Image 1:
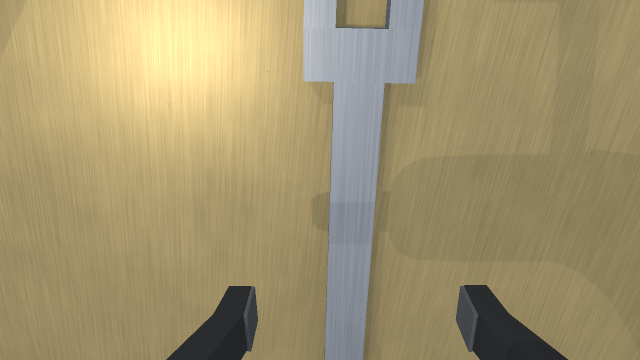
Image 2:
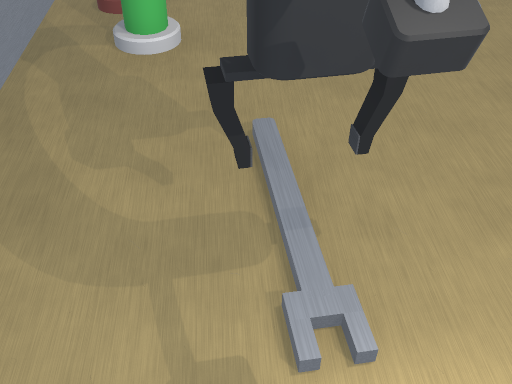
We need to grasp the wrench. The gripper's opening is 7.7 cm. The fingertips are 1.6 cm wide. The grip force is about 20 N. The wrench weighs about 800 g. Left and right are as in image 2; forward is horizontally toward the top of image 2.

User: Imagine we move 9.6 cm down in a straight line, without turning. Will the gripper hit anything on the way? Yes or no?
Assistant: Yes
